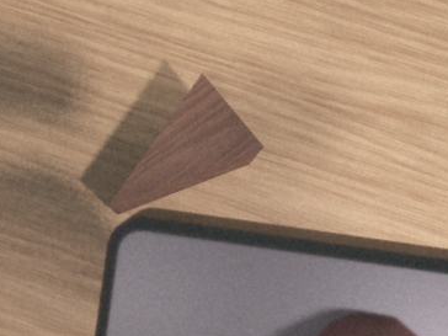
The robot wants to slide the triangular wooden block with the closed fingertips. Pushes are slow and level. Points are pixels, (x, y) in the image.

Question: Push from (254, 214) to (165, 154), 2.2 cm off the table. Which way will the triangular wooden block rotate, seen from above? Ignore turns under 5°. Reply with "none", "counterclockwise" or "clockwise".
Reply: clockwise
